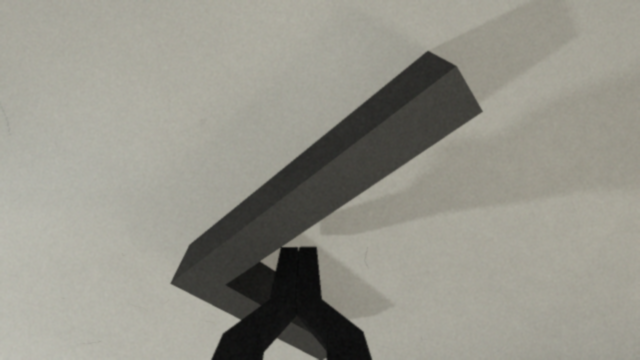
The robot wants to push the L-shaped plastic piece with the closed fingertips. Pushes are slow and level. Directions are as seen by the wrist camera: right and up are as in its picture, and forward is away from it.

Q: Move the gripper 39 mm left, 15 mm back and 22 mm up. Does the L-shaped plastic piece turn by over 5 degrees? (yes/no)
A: no
